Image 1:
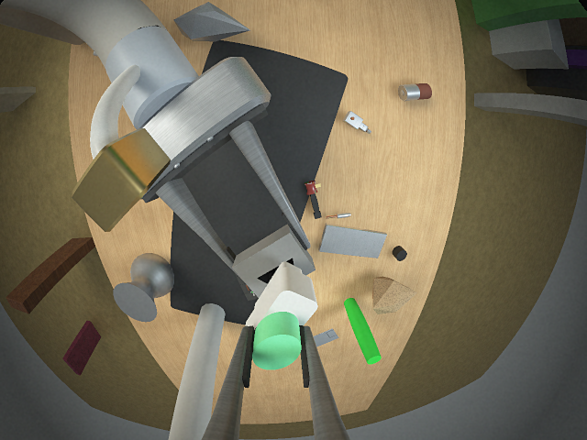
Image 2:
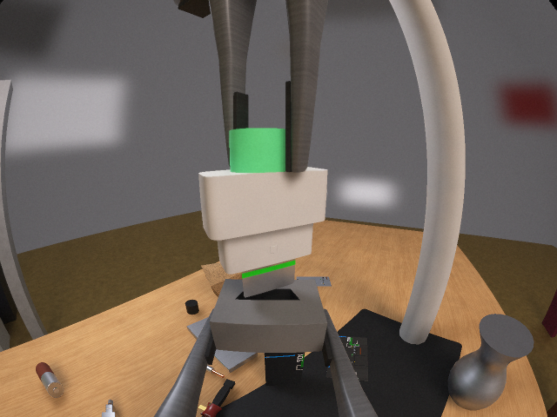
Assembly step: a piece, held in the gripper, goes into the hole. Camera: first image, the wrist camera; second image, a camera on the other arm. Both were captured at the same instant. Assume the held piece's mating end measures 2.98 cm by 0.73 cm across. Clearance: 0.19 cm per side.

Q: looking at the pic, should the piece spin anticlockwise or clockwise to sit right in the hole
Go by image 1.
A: clockwise
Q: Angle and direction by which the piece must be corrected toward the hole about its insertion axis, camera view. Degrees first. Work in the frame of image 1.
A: 27° clockwise
